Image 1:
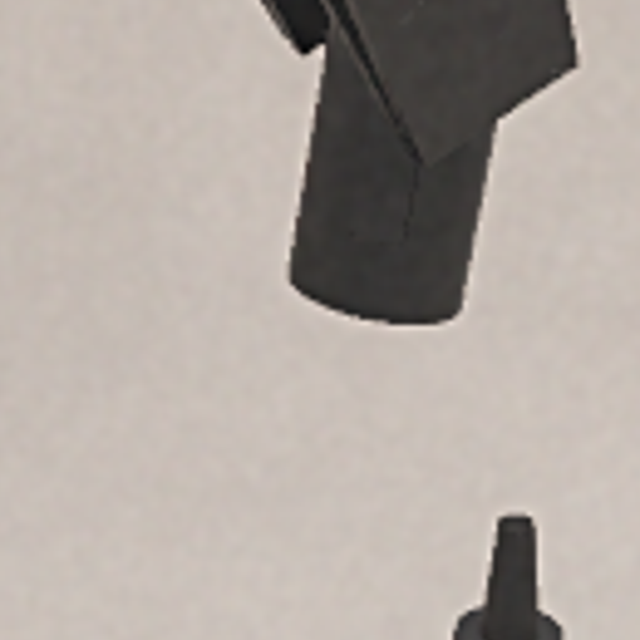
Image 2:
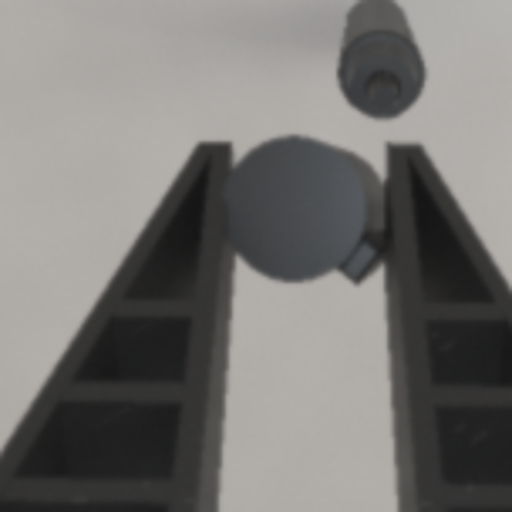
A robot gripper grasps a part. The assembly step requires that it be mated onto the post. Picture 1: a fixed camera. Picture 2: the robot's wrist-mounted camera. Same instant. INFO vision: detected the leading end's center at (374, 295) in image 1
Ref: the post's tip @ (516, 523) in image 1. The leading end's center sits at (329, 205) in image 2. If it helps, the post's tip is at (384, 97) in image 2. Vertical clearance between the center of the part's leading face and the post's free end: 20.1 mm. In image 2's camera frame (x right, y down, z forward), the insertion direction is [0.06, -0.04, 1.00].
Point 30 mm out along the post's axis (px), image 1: (538, 197)
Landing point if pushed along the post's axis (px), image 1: (365, 510)
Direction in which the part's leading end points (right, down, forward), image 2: [0.14, 0.16, 0.98]
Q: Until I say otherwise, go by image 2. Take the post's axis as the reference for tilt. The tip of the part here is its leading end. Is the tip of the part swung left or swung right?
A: It's swung right.
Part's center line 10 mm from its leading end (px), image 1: (395, 176)
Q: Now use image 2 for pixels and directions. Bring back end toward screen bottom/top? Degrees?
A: Toward screen bottom, 11°
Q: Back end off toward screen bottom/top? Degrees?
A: Toward screen top, 11°
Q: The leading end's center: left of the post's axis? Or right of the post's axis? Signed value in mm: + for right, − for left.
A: -7
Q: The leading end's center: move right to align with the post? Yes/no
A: Yes
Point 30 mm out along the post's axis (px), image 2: (387, 132)
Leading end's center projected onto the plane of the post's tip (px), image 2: (333, 174)
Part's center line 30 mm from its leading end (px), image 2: (298, 208)
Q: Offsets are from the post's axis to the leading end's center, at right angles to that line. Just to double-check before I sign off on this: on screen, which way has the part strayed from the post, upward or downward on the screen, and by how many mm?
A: Downward, 11 mm
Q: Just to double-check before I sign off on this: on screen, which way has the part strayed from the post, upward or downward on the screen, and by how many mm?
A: Downward, 11 mm
